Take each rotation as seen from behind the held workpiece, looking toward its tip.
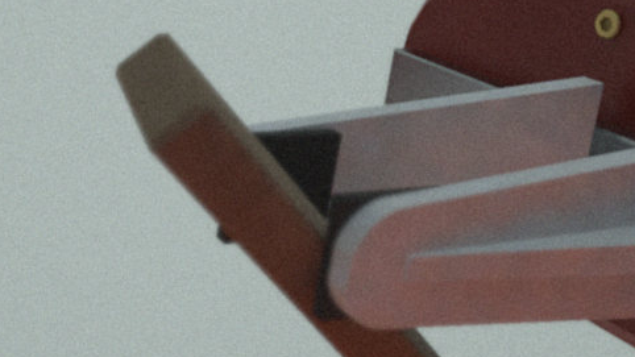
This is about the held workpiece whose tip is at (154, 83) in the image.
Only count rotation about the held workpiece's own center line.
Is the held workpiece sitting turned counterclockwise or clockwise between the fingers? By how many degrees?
counterclockwise, 16 degrees
